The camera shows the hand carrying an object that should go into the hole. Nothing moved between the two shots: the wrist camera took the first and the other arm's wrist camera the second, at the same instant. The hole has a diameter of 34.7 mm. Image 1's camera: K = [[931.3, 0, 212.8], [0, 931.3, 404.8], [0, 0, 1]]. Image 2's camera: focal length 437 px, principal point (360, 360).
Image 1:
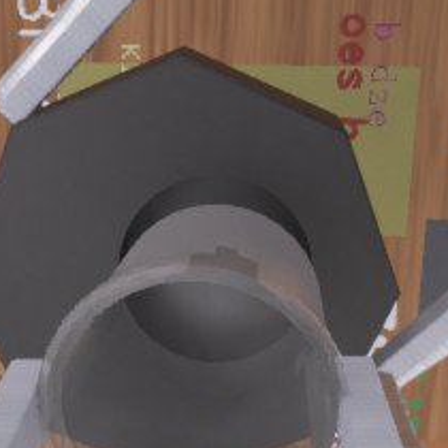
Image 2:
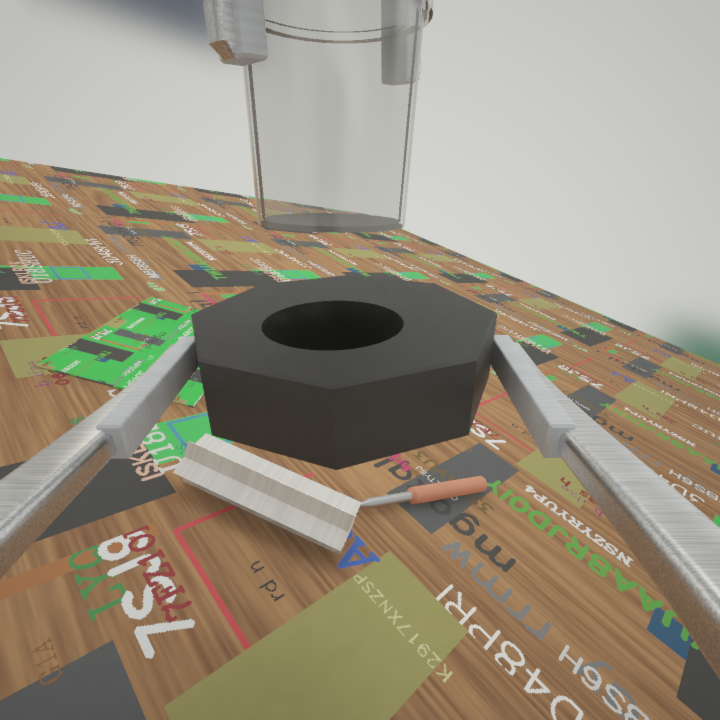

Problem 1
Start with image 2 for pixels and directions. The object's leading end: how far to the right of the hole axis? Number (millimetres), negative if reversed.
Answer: 1

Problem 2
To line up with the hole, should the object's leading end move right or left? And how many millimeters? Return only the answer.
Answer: 1 mm left

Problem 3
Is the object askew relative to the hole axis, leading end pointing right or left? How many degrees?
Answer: 2 degrees left

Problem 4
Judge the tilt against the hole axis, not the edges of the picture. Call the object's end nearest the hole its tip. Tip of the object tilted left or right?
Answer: Left

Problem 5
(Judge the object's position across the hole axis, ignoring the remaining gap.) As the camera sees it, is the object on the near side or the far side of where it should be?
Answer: the near side

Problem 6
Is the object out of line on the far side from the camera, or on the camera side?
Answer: On the camera side, 2 mm.

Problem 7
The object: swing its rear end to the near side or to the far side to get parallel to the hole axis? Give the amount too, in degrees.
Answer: 2 degrees to the near side

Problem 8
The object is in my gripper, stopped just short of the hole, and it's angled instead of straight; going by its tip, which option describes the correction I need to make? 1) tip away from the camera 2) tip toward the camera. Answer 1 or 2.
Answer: 1
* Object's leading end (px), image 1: (217, 306)
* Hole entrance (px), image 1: (215, 273)
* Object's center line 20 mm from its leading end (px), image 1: (206, 355)
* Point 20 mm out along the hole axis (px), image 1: (211, 310)
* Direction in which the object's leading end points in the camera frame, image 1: [0.08, -0.43, 0.90]
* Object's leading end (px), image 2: (332, 223)
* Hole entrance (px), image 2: (333, 321)
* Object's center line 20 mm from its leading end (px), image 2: (331, 119)
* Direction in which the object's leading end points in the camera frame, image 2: [-0.02, 0.92, 0.39]
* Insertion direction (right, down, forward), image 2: [0.01, 0.90, 0.43]
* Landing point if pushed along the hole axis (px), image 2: (335, 325)
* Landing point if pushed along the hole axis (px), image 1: (220, 261)
